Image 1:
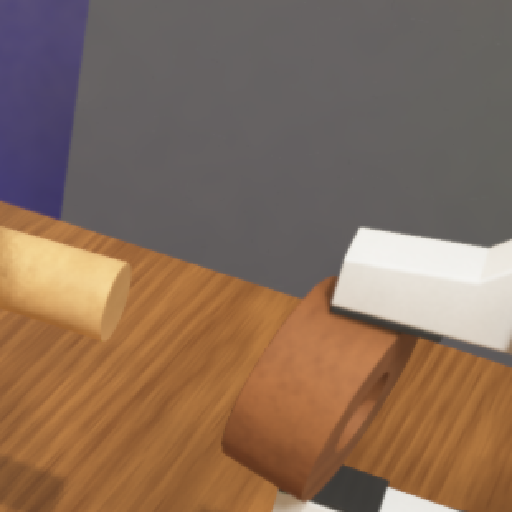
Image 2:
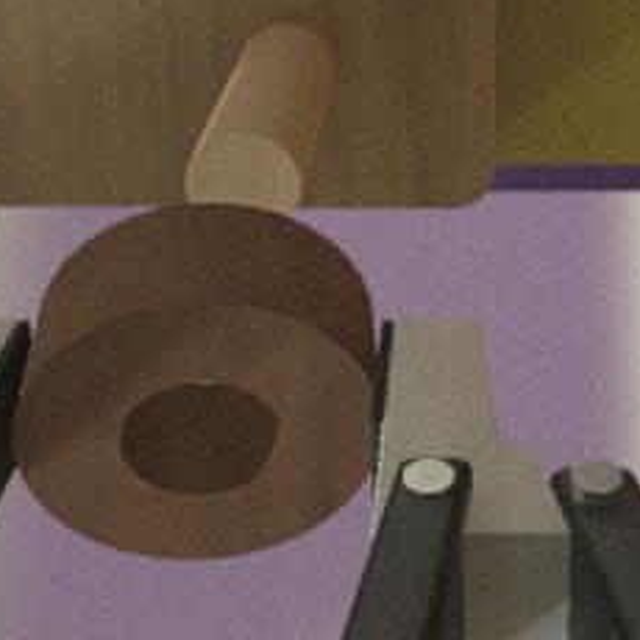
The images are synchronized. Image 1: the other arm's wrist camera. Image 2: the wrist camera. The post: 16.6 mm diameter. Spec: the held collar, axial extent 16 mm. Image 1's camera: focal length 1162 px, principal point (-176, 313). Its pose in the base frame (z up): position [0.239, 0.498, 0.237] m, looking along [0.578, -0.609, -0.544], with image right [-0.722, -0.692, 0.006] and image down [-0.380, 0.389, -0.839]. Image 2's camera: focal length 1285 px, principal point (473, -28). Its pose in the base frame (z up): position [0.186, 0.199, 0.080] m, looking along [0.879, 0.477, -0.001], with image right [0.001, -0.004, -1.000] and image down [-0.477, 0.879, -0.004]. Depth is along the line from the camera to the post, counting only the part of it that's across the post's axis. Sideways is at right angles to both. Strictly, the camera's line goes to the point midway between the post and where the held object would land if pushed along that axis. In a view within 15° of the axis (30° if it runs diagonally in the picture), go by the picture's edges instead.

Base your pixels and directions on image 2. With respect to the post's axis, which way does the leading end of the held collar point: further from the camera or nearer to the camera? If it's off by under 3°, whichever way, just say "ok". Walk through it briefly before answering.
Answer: Leading end at (209, 331)
10 mm back along its center line: (204, 395)
If it were straight, that would be at (191, 381)
The difference has a component of 11.2 px further from the camera
At about 7.7 px/mm, that's 11.2 / 7.7 = 1.5 mm
Its rear end leans asin(1.5 / 10) = 9° that way, so its leading end points nearer to the camera
=> nearer

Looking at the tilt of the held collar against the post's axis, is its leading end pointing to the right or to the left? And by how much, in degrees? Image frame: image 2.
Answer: left, 11°

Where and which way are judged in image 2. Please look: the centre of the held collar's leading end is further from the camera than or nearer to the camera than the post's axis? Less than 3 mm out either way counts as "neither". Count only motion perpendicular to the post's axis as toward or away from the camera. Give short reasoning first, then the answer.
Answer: Image 2: leading end at (209, 331), post at (242, 185)
Image 1: leading end at (280, 366), post at (116, 302)
Let g be the gap along the axis, d the offset away from image 2's camera, and s the offset to the right in image 2
s ≈ 2.4 mm
In image 2 it looks 17.2 mm out along the axis: 0.47 g + 0.88 d - 0.01 s = 17.2
In image 1 it looks 32.3 mm out along the axis: 0.97 g - 0.22 d + 0.05 s = 32.3
Solving: g = 33.6 mm, d = 1.7 mm
=> neither

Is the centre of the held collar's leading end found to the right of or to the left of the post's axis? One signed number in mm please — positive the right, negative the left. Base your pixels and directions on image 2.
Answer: 2.4
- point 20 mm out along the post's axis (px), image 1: (214, 332)
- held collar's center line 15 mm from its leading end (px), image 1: (355, 408)
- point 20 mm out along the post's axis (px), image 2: (216, 256)
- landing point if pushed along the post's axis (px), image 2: (255, 200)
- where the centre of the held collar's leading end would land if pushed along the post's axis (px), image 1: (110, 314)
